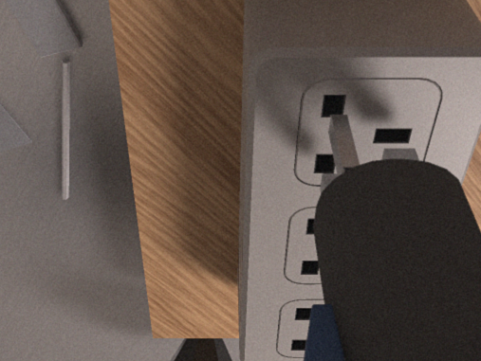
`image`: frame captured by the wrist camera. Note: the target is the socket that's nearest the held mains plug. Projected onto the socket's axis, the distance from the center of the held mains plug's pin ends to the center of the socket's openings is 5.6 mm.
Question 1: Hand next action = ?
It's lined up and straight, so guide it straight in.
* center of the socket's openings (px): (364, 136)
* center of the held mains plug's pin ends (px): (368, 152)
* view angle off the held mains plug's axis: 50 deg
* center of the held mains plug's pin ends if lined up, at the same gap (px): (368, 152)
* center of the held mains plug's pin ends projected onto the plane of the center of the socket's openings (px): (364, 136)
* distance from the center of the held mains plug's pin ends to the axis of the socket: 0.0 mm
